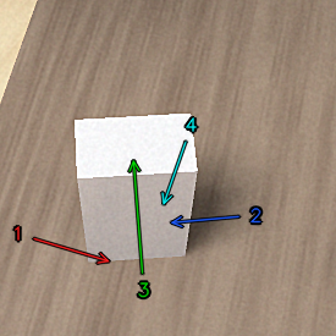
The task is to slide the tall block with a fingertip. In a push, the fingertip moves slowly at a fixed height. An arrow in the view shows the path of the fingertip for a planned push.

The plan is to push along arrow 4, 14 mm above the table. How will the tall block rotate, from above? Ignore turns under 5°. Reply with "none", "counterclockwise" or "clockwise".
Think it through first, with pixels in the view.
The push goes from (185, 141) to (163, 203).
In the view, it goes mostly down.
The center of mass is at (135, 194). Projected to the push's height, it's at (135, 218).
The push's line passes right of the center of mass.
Pushing down, right of the center of mass, turns it clockwise.
Answer: clockwise
